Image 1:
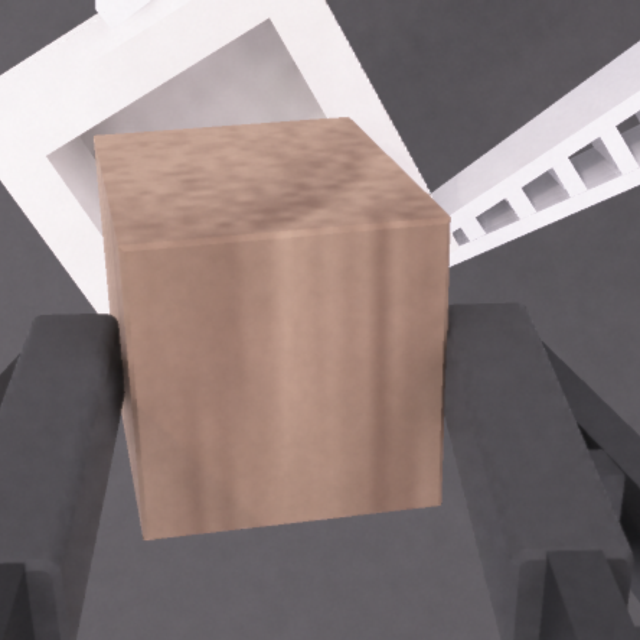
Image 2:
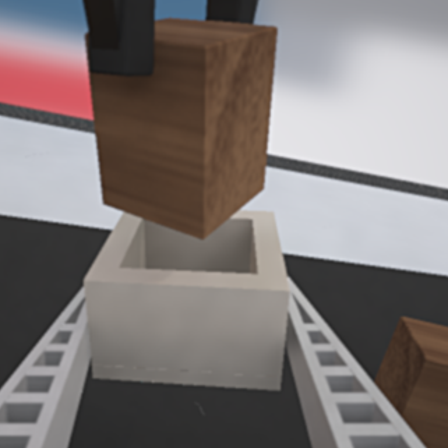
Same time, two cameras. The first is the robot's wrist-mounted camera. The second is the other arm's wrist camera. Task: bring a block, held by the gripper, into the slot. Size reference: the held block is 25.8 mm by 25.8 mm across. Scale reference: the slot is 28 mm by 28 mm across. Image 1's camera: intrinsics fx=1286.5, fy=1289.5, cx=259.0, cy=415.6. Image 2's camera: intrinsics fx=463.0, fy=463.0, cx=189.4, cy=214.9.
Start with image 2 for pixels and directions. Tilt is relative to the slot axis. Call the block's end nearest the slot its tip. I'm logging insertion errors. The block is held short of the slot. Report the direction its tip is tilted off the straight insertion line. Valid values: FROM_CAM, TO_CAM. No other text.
FROM_CAM
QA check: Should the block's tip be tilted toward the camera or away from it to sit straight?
The tip should be tilted 6.9° toward the camera.
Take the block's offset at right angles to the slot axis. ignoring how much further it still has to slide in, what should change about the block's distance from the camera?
make it closer
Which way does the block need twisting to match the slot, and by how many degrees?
Counterclockwise, 29.0°
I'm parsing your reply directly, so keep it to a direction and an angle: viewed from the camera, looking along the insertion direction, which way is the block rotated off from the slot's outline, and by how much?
clockwise 29.0°
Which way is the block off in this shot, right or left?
It's off to the left.
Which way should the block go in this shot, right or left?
It should go right.
